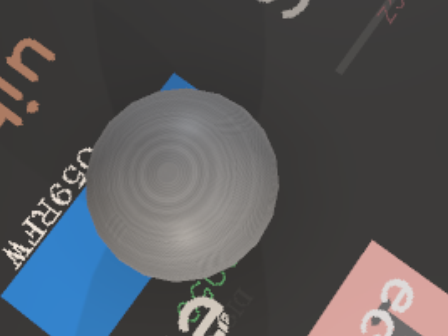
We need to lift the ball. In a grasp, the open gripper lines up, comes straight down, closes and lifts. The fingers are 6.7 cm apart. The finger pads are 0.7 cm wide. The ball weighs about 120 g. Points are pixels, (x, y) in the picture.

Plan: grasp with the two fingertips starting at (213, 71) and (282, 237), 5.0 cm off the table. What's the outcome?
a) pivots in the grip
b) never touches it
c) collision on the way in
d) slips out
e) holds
d
